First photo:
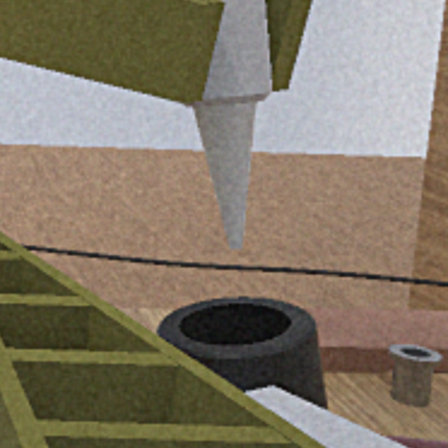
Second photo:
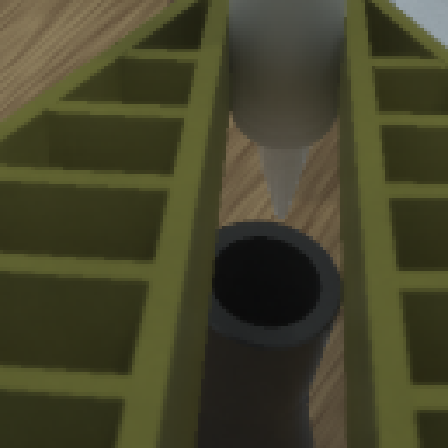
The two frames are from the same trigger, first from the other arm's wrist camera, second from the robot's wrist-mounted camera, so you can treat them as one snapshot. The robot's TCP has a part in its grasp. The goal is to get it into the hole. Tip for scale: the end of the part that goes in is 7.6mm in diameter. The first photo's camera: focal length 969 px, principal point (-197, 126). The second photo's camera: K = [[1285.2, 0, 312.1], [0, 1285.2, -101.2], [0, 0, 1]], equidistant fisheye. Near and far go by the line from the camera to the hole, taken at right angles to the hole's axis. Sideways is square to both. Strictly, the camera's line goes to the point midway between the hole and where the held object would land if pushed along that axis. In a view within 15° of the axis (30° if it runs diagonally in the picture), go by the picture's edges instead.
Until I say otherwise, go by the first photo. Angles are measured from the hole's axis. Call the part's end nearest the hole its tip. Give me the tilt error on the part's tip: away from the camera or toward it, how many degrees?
Toward the camera, 8°
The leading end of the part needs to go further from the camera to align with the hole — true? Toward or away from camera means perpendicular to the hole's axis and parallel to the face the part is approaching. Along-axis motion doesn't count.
Yes
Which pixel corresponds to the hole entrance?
(233, 323)
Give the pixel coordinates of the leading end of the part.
(236, 248)
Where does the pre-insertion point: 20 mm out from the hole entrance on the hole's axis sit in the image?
(211, 178)
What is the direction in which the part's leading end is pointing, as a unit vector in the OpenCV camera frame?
[0.10, 0.99, 0.04]
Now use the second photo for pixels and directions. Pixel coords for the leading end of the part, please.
(281, 213)
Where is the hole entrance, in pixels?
(265, 281)
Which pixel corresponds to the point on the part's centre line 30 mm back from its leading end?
(286, 42)
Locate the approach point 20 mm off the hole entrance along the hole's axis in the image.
(294, 180)
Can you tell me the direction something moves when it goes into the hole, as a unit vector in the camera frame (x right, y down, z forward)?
[-0.18, 0.77, 0.61]
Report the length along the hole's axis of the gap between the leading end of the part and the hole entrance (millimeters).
10.9 mm
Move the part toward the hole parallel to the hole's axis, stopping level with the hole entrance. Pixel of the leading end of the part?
(266, 265)
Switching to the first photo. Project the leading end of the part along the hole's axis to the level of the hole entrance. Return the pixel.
(248, 328)
